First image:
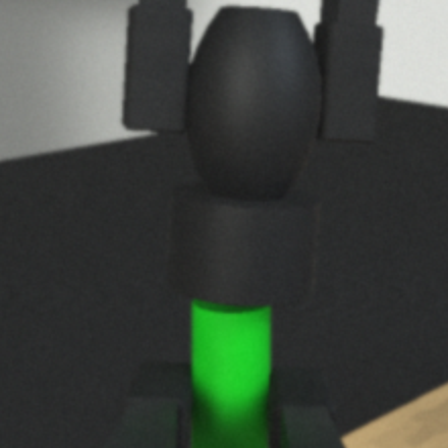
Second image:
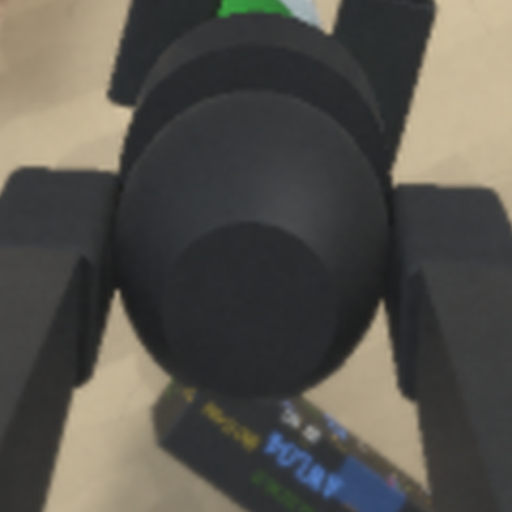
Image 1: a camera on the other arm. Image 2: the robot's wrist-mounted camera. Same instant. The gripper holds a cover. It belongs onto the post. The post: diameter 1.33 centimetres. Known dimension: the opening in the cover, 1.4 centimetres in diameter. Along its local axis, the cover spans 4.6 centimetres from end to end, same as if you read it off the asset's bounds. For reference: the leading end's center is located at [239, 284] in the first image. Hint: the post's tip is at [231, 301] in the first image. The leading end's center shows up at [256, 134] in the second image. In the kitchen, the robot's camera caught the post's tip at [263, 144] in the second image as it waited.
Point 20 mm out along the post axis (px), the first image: [233, 185]
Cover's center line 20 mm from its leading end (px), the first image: [248, 166]
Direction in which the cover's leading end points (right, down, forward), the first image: [-0.07, 0.99, 0.10]
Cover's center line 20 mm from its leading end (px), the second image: [254, 197]
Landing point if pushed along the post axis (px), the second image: [255, 124]
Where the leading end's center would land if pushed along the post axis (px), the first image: [239, 304]
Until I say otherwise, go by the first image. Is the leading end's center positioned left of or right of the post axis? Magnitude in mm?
1 mm right
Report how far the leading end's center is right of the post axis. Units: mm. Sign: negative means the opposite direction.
1
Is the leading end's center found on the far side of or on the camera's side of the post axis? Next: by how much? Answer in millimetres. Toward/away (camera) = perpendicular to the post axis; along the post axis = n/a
2 mm to the camera's side
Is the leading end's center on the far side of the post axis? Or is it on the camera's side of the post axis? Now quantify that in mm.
2 mm to the camera's side
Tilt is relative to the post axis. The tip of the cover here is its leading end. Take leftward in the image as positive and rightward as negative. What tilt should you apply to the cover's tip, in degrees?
-3.3°
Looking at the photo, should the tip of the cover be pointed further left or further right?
It should be pointed further right.
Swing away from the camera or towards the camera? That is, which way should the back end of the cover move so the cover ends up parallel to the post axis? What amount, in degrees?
0.6° away
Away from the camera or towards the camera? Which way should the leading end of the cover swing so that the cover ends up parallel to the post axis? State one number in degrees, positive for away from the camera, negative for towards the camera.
-0.6
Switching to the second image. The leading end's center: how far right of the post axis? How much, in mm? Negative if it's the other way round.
-1
